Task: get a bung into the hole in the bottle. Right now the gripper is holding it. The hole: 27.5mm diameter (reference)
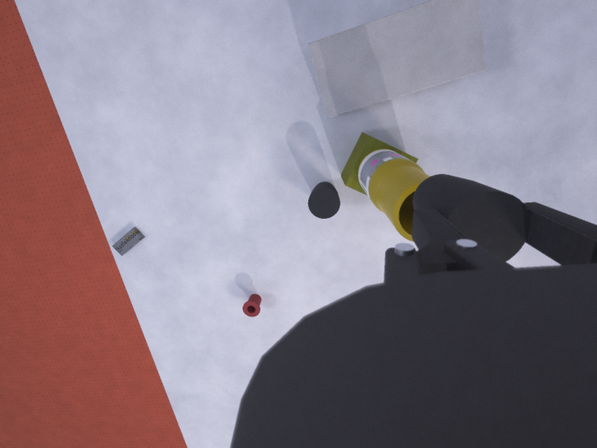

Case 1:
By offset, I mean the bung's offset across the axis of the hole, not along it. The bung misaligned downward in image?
No
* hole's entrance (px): (425, 213)
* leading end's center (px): (438, 198)
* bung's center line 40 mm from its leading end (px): (485, 232)
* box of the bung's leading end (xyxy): [412, 174, 463, 222]
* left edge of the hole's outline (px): (398, 213)
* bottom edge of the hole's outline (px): (421, 237)
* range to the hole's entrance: 17.2 cm
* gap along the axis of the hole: 14.8 mm
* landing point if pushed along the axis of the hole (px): (426, 190)
